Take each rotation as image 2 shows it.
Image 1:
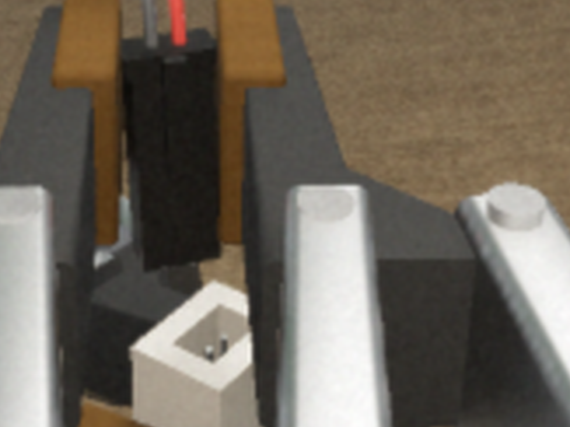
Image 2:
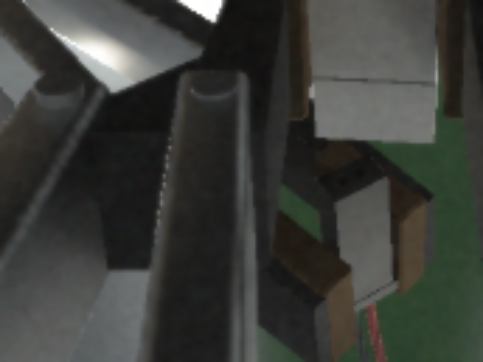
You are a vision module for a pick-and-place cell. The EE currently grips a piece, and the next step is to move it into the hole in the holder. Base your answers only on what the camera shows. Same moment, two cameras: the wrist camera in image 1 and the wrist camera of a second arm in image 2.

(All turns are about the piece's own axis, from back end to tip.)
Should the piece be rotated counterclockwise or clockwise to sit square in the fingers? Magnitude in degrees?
Counterclockwise, 15°
